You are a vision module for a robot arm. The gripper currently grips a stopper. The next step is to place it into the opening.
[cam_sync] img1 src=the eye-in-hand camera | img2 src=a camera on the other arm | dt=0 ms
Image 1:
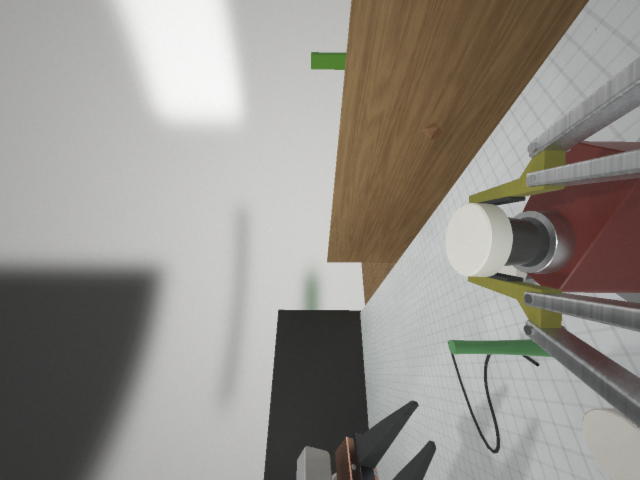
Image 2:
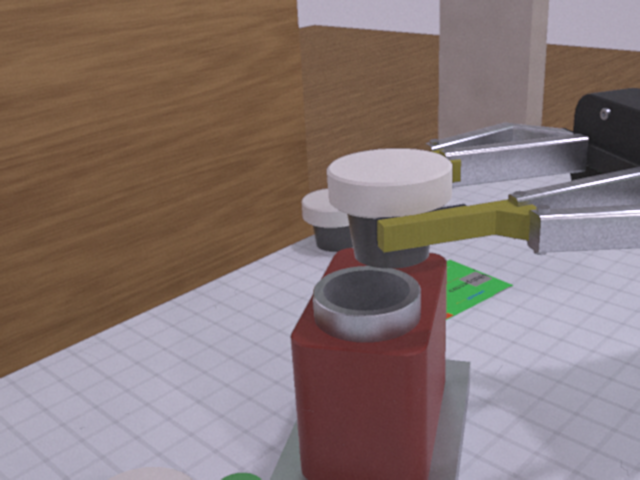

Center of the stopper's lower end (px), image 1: (519, 242)
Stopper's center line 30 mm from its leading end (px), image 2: (389, 179)
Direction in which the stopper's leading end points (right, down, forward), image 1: [1.00, 0.05, 0.01]
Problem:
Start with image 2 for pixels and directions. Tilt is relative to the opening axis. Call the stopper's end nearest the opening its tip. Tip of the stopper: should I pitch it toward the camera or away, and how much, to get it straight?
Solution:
Away, 2.2°
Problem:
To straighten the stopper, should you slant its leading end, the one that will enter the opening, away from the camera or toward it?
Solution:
away
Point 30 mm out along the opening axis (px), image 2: (363, 218)
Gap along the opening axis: 1.35 cm
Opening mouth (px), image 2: (366, 289)
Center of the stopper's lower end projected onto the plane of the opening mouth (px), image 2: (392, 284)
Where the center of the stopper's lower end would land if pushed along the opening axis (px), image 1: (540, 242)
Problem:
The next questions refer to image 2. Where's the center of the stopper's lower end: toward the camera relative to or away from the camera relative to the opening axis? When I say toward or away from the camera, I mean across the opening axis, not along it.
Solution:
Away
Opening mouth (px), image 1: (526, 242)
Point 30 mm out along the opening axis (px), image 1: (482, 241)
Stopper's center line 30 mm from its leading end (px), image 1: (473, 239)
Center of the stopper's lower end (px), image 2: (391, 253)
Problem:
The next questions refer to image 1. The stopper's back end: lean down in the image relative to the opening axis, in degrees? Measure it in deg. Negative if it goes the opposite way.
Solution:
-2.3
